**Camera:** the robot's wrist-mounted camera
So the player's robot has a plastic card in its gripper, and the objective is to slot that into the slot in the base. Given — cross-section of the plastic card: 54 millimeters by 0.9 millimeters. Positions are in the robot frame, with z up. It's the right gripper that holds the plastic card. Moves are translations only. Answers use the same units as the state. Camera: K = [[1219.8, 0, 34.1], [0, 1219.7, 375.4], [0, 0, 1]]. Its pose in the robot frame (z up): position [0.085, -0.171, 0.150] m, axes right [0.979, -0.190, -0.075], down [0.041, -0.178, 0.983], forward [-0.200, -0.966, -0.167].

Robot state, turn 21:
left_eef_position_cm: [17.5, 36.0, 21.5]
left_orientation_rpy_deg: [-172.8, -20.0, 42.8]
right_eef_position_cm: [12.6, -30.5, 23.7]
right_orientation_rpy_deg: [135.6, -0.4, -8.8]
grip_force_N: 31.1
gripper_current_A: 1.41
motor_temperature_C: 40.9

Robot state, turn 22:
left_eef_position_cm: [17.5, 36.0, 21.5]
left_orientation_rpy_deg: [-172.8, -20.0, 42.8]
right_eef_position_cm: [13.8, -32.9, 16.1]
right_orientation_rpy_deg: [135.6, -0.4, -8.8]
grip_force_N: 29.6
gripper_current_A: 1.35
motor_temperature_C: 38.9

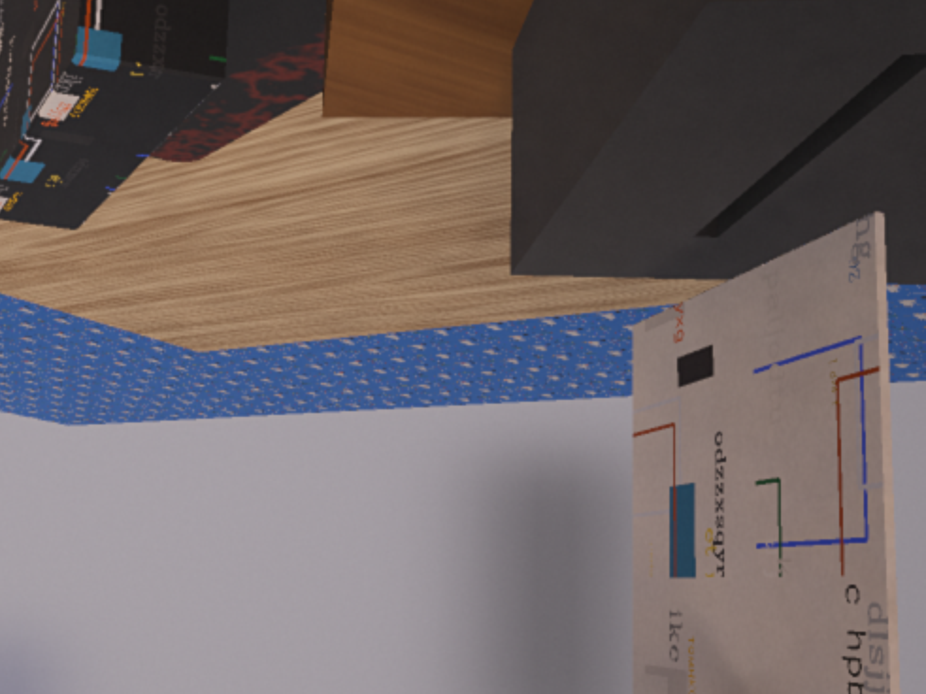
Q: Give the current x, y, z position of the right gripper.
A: [13.8, -32.9, 16.1]
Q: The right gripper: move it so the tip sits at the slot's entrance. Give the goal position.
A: [13.9, -31.4, 15.2]
